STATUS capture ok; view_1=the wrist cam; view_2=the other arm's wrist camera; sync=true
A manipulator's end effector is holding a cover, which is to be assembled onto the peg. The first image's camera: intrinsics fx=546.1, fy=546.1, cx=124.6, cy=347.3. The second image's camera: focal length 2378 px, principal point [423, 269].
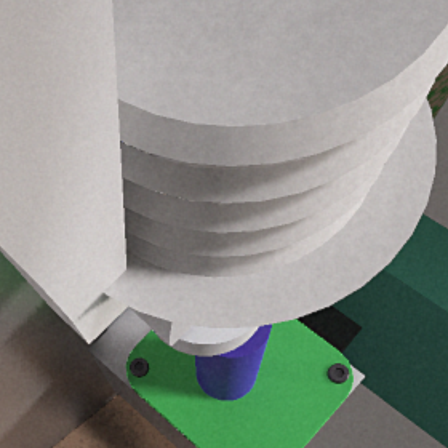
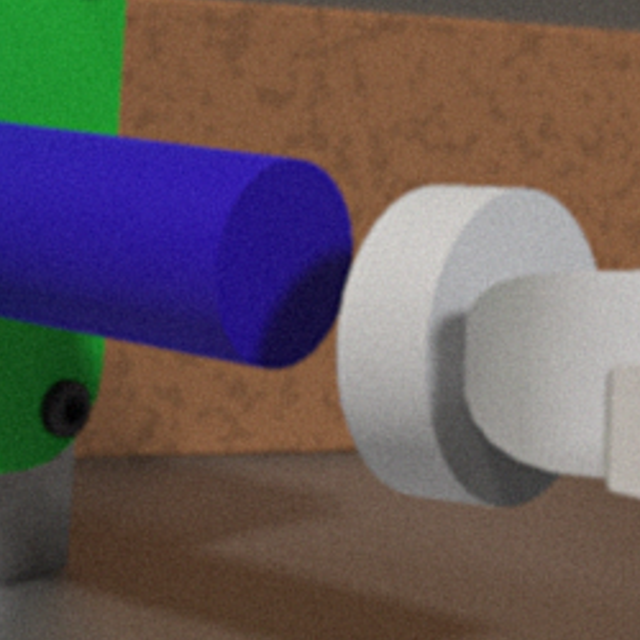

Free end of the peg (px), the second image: [286, 264]
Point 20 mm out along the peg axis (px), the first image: [236, 277]
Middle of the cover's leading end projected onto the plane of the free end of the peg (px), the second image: [312, 319]
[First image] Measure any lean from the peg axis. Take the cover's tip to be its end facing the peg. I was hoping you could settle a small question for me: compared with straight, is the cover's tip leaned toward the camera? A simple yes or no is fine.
No
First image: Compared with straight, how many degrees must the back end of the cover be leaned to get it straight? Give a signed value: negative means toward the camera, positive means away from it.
+2.8°
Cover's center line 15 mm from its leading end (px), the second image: [600, 355]
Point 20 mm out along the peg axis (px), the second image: [500, 299]
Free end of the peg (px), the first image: [231, 320]
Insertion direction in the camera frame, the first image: [0.14, 0.32, 0.94]
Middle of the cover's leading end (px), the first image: [203, 297]
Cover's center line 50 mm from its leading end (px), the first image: [225, 119]
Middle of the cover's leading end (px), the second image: [430, 340]
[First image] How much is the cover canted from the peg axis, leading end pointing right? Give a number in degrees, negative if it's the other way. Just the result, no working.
-3.0
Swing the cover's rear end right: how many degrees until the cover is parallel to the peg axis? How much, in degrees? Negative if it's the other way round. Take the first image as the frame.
-3.0
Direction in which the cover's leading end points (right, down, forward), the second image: [-0.81, -0.05, 0.59]
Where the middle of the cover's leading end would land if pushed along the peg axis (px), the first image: [204, 319]
